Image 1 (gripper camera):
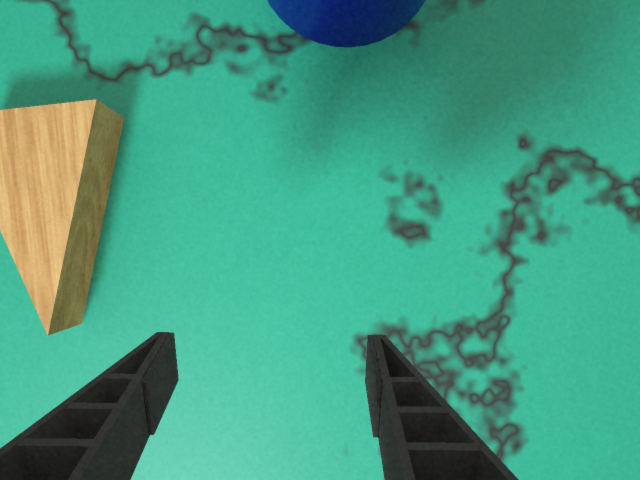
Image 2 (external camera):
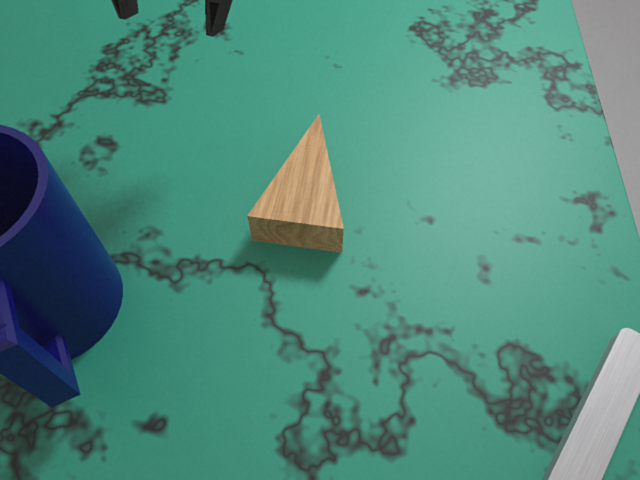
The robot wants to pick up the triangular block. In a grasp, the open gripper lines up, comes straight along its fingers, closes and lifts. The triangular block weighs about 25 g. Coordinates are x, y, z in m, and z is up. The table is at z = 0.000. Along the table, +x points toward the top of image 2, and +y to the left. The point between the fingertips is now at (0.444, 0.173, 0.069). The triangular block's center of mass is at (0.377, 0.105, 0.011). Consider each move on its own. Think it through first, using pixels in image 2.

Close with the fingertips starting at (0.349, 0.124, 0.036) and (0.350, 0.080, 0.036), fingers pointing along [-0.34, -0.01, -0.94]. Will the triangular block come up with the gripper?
Open fingertips: (261, 213) and (354, 212)
Their height above the table: 0.036 m
Way in: clear.
Between the pads: nothing. They close 0.011 m short of it.
Answer: No

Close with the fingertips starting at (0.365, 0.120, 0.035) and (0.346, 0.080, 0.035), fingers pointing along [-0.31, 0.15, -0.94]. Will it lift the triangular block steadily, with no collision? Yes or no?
Open fingertips: (271, 187) and (354, 219)
Their height above the table: 0.035 m
Way in: clear.
Between the pads: nothing. They close 0.011 m short of it.
Answer: No
